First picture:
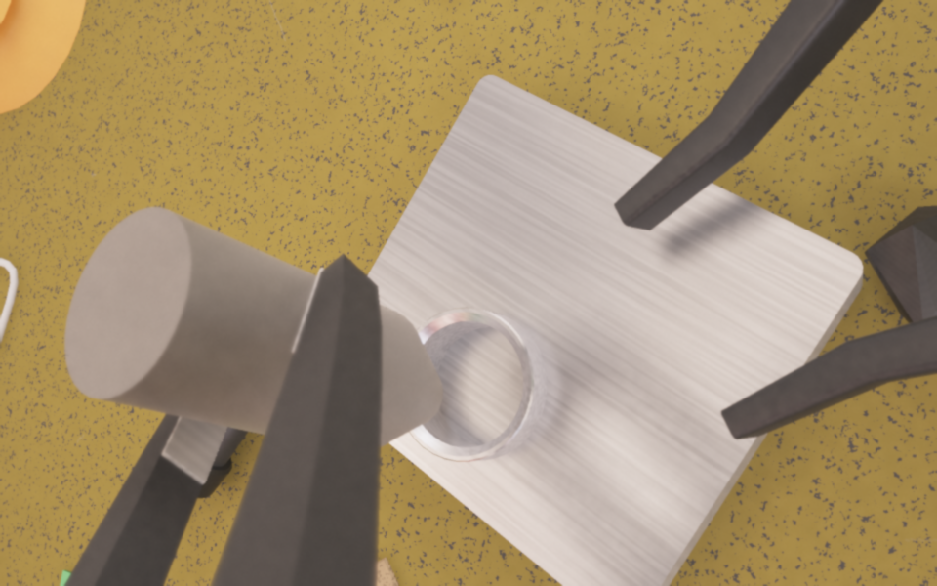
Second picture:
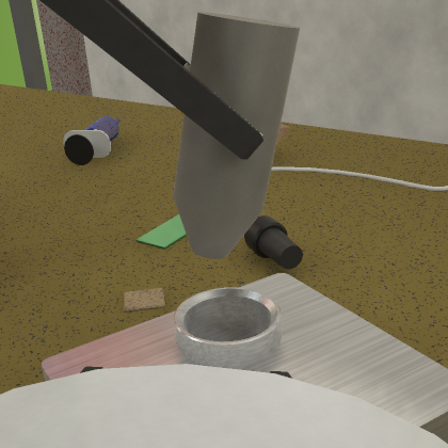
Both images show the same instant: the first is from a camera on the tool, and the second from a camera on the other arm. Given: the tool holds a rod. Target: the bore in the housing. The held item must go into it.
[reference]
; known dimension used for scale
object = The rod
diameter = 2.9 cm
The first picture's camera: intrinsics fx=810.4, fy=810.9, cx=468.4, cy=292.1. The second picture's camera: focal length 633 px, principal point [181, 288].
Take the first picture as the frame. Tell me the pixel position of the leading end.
[419, 396]
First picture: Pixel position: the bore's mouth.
[461, 383]
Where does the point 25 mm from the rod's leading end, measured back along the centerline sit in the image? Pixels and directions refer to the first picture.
[340, 370]
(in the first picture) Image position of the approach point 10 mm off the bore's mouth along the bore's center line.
[442, 381]
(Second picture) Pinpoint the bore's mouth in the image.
[226, 313]
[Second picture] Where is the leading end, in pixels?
[209, 251]
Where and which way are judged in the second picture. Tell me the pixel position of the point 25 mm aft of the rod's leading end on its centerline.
[222, 178]
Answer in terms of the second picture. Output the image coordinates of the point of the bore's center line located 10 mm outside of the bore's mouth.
[225, 288]
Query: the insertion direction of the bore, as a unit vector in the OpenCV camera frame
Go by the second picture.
[0.08, 0.87, 0.49]
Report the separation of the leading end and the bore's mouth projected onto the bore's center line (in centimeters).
2.46 cm
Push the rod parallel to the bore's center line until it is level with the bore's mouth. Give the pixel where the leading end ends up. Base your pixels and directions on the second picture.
[214, 314]
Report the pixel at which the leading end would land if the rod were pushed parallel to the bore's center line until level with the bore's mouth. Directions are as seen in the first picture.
[469, 399]
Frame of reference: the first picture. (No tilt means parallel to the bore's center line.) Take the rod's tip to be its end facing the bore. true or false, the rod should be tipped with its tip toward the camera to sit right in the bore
false
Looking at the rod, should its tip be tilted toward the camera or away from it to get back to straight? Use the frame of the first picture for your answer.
away
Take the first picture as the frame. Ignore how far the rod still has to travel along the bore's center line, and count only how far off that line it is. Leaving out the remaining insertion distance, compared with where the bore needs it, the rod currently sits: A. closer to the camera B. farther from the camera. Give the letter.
A
